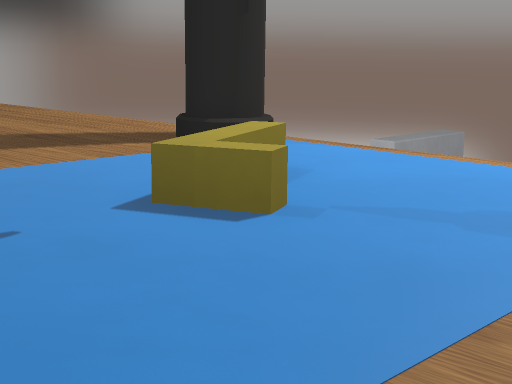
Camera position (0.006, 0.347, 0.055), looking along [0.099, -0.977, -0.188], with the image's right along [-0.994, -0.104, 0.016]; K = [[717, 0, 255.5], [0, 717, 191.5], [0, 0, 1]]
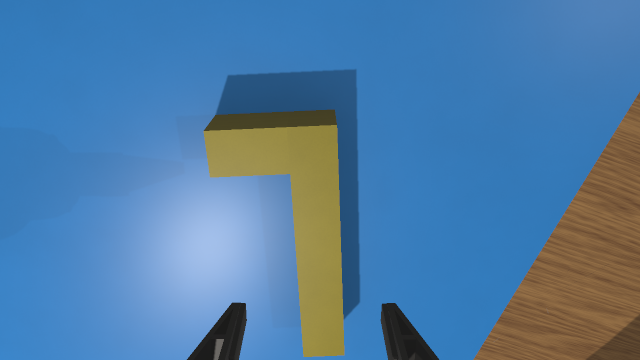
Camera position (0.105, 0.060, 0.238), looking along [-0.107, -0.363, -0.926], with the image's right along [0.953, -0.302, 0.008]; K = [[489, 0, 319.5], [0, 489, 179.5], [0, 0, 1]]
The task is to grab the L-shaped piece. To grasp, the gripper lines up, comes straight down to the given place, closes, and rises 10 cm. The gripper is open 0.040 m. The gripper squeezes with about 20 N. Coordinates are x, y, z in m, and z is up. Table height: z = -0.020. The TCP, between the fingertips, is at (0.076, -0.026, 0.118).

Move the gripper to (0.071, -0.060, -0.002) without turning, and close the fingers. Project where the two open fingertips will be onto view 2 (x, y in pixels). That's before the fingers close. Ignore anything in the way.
(288, 225) and (360, 225)

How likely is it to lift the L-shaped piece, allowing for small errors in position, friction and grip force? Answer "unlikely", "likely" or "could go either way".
likely

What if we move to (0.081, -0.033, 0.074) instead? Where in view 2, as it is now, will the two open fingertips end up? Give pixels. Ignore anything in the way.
(279, 251) and (383, 251)

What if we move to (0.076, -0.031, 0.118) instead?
(252, 324) and (385, 324)

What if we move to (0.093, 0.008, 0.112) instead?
(262, 187) and (405, 188)
